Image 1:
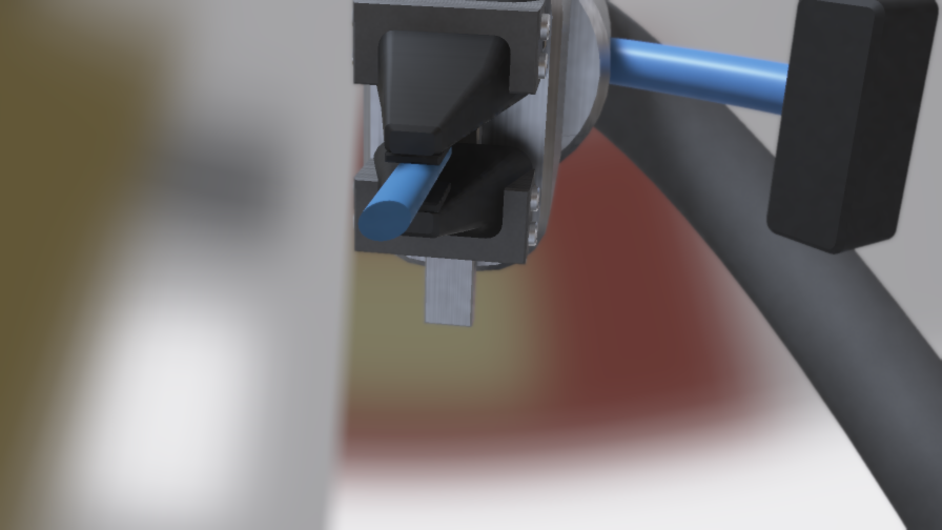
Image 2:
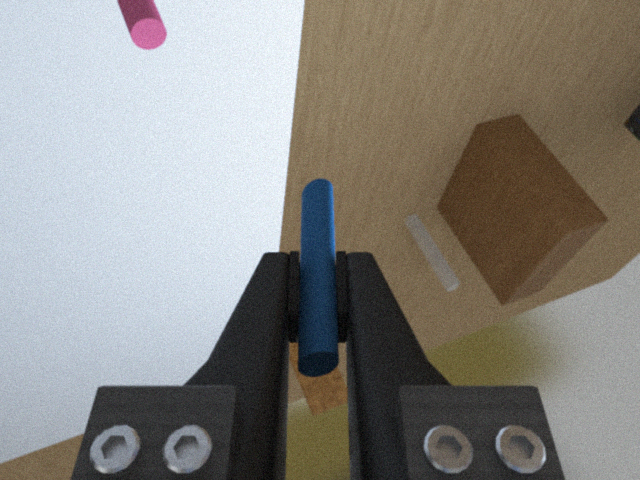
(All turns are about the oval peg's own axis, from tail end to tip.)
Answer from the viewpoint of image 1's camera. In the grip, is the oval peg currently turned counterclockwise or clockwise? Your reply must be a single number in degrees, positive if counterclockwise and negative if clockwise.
24
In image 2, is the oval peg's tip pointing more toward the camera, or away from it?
away
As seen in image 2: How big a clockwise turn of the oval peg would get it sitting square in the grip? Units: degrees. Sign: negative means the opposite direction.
-24
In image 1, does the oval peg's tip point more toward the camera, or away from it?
toward
